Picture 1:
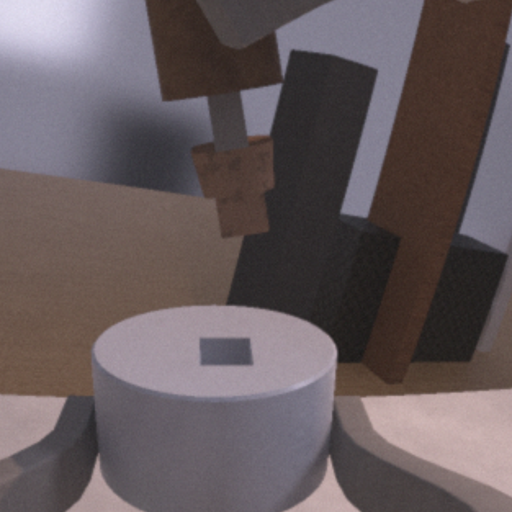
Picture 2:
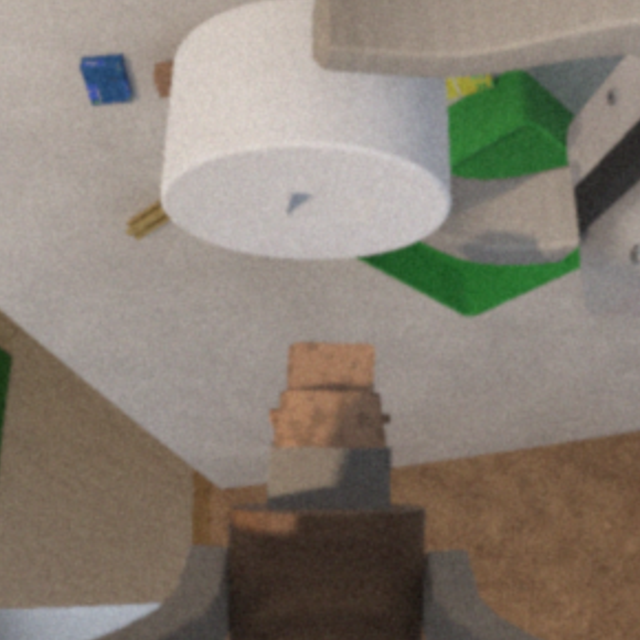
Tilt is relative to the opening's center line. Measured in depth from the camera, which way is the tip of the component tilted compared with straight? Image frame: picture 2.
Toward the camera
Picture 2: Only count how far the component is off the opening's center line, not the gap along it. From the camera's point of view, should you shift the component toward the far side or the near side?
The far side
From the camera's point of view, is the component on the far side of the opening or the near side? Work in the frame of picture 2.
The near side
